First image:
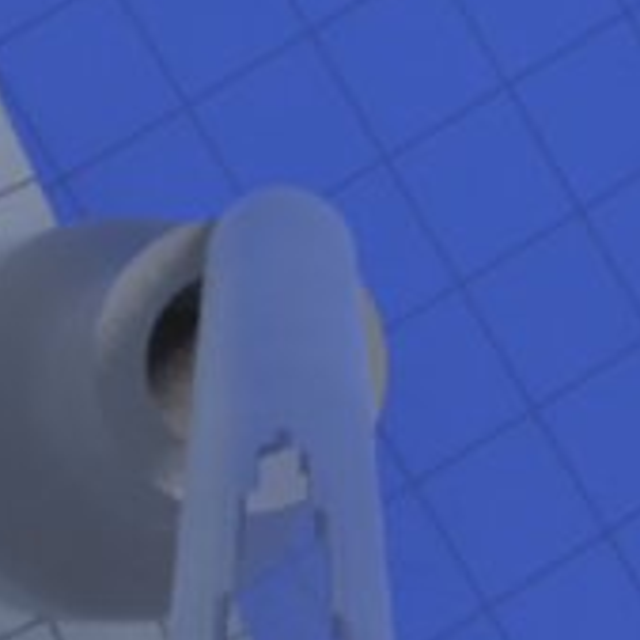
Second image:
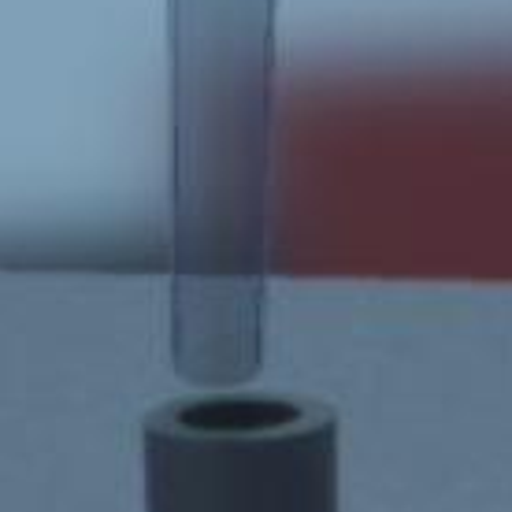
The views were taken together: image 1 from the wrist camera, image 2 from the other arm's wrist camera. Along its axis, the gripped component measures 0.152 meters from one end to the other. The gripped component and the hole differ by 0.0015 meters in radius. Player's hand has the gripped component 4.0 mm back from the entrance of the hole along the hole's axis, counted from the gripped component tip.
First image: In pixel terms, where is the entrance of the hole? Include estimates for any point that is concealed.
(240, 364)
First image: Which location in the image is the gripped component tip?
(281, 260)
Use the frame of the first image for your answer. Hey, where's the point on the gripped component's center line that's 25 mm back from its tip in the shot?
(281, 348)
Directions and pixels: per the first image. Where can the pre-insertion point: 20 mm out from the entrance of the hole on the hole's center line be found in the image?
(291, 339)
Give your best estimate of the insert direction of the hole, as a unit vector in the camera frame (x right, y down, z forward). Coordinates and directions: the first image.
[-0.16, -0.03, 0.99]
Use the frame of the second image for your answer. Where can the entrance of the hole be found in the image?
(238, 414)
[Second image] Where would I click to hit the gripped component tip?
(217, 363)
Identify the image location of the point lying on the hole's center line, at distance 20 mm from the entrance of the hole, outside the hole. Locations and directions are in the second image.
(232, 215)
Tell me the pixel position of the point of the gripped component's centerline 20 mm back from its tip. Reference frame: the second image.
(219, 187)
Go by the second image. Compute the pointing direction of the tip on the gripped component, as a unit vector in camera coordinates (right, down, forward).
[0.07, 0.79, 0.60]
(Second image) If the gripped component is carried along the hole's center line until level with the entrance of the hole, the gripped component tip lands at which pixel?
(218, 400)
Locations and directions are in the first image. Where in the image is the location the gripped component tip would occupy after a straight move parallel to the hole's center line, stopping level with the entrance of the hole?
(271, 266)
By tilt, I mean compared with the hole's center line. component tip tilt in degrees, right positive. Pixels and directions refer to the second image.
-2
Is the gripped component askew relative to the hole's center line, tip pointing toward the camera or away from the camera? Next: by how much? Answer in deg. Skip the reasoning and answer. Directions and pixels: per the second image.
20° away
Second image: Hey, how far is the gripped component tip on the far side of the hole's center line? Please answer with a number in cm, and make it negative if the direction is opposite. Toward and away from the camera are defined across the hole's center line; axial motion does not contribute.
0.65
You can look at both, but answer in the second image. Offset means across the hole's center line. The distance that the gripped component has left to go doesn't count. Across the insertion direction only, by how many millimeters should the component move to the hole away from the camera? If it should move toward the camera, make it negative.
-6.5 mm
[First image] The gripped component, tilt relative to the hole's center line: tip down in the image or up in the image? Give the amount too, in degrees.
18° up
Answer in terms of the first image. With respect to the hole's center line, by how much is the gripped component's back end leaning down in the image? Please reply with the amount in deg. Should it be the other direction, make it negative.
18
